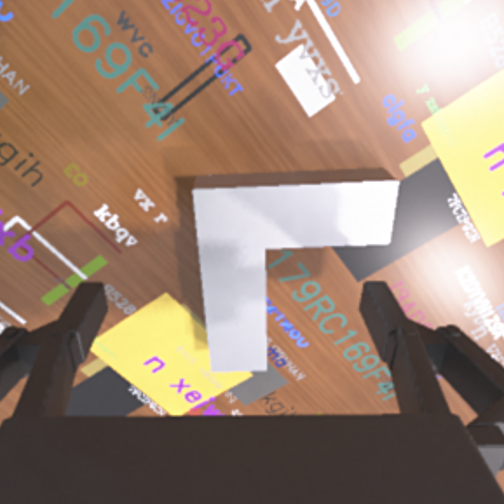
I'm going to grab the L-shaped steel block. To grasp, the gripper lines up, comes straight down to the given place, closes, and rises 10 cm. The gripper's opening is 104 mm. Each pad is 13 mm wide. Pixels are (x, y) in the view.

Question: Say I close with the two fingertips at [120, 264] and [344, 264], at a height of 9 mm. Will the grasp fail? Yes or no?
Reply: No
